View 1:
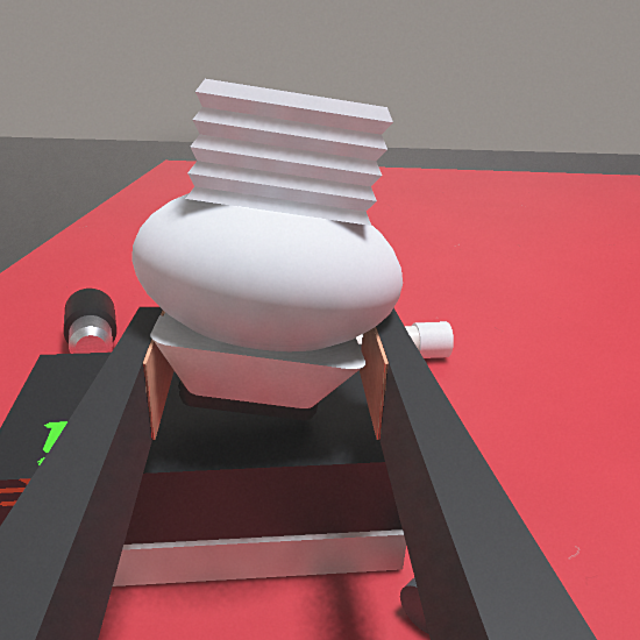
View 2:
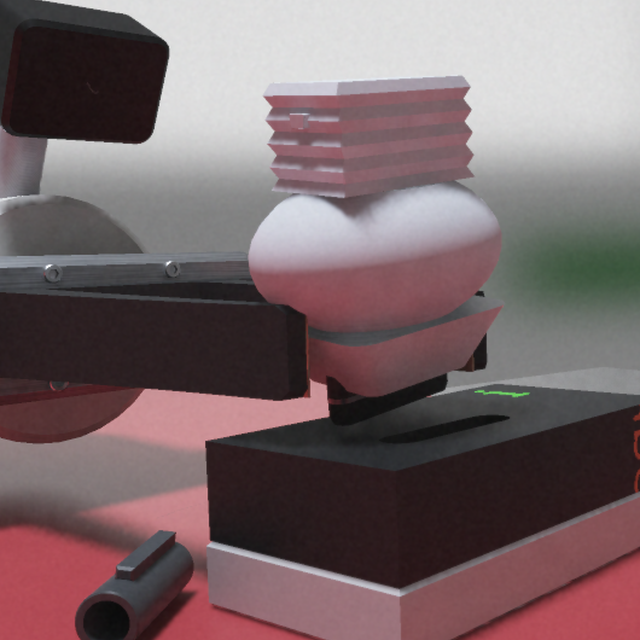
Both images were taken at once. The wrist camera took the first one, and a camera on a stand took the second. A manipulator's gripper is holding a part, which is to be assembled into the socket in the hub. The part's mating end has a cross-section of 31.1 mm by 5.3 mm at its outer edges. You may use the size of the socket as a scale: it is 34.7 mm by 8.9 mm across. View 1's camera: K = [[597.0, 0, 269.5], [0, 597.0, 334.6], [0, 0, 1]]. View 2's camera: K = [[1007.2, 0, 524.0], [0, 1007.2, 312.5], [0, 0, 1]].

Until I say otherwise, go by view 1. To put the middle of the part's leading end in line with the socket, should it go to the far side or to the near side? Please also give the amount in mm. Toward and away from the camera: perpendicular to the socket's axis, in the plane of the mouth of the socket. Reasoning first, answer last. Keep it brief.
View 1: lower end at (247, 408), socket at (247, 382)
View 2: lower end at (391, 404), socket at (448, 428)
Let g be the gap along the axis, d the offset away from view 1's camera, and s the offset to the right in view 1
s ≈ -0.1 mm
In view 1 it looks -5.7 mm out along the axis: 0.84 g + 0.54 d = -5.7
In view 2 it looks 5.3 mm out along the axis: 0.98 g - 0.12 d - 0.13 s = 5.3
Solving: g = 3.4 mm, d = -15.9 mm
Final answer: Far side, 15.9 mm

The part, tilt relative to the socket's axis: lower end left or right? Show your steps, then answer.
Lower end at (247, 408)
50 mm back along its center line: (280, 183)
If it were straight, that would be at (242, 185)
The difference has a component of 39.0 px right
At about 5.25 px/mm, that's 39.0 / 5.25 = 7.4 mm
Its tail end leans asin(7.4 / 50) = 9° that way, so its lower end points left
Final answer: Left

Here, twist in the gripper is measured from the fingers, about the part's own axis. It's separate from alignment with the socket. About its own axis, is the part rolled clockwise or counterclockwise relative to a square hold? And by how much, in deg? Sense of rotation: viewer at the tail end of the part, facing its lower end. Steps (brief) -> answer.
Across its lower end, its midline runs from (183, 400) to (310, 416)
Square in the fingers, that would run from (183, 399) to (310, 416)
So it's rolled about 0°
Final answer: 0°

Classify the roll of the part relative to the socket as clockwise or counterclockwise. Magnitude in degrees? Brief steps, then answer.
Across its lower end, its midline runs from (183, 400) to (310, 416)
Matched to the socket, that would run from (183, 402) to (310, 413)
So it's rolled about 4° clockwise
Final answer: Clockwise, 4°

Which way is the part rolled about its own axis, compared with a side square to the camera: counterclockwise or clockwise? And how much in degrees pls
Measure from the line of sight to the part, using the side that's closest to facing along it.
Counterclockwise, 3°

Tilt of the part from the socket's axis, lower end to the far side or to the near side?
Near side

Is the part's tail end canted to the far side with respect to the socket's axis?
Yes

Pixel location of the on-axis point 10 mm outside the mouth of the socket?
(246, 348)

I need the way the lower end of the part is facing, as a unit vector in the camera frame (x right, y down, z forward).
[-0.14, 0.92, 0.36]

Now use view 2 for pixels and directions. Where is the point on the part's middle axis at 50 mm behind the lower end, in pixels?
(374, 164)

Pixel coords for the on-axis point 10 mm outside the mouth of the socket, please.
(446, 378)

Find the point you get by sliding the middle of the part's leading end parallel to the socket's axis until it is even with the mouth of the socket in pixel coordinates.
(392, 421)

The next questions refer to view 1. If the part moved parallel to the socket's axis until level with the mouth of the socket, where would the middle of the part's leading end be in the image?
(247, 420)
